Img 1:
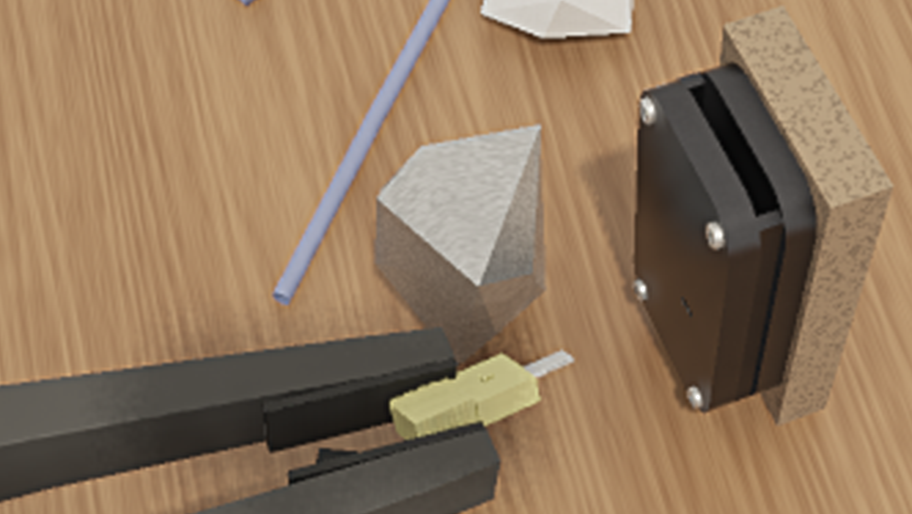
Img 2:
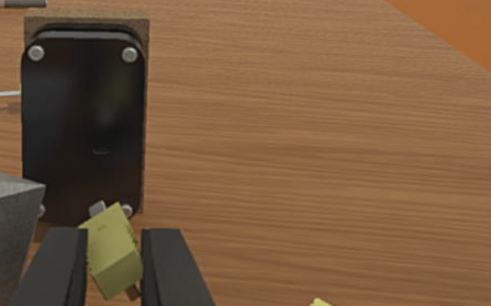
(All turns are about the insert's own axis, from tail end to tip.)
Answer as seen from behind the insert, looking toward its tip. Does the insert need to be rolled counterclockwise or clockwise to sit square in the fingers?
Clockwise

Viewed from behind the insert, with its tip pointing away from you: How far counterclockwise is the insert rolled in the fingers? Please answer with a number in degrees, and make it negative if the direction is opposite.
29

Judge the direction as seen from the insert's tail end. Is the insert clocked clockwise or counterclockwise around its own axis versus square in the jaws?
Counterclockwise

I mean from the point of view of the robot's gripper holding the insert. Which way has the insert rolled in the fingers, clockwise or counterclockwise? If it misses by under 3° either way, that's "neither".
Counterclockwise
